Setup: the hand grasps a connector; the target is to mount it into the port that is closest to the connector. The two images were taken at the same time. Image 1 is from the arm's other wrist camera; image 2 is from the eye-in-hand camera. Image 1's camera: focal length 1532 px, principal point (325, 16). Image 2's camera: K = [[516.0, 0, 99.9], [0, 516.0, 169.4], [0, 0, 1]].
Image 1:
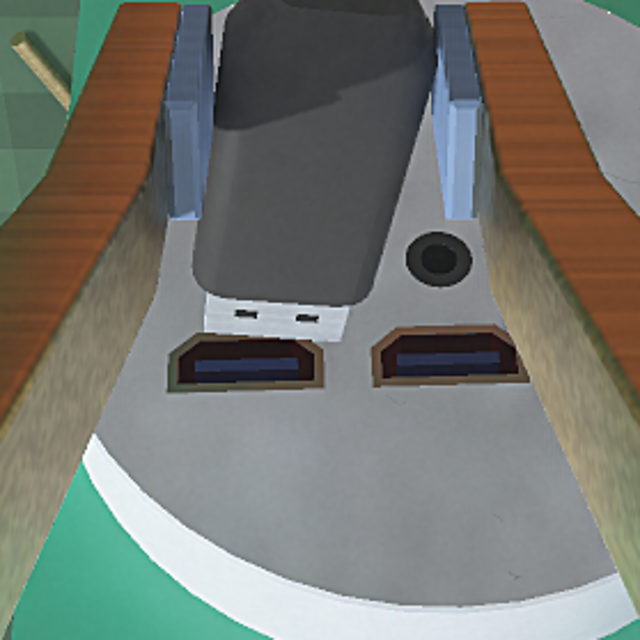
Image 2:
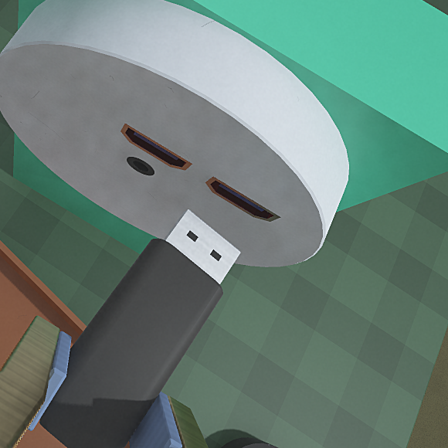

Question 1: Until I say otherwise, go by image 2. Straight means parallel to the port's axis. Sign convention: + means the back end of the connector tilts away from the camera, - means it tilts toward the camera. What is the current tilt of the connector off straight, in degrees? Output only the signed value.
-3

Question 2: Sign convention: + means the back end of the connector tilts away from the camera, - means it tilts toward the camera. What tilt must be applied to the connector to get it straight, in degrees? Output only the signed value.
+3

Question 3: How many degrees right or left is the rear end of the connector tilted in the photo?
7° left.

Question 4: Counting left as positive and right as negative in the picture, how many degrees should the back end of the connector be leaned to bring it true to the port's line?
-7°

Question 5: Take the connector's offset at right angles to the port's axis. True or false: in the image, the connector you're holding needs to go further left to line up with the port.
False

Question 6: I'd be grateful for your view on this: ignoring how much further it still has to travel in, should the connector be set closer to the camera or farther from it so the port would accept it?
farther

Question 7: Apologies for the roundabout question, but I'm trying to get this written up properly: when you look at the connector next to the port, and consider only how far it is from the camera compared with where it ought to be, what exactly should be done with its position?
Move it farther from the camera
